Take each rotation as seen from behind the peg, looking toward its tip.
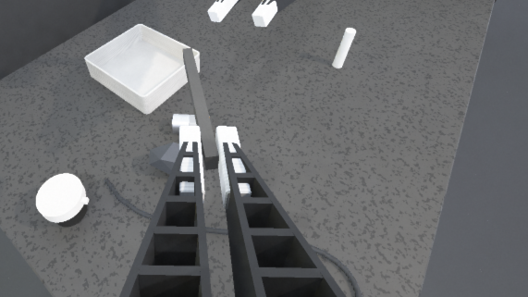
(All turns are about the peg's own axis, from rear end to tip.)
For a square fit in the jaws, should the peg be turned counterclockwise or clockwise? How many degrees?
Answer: 5.1° clockwise
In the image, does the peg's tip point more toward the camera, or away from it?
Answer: away
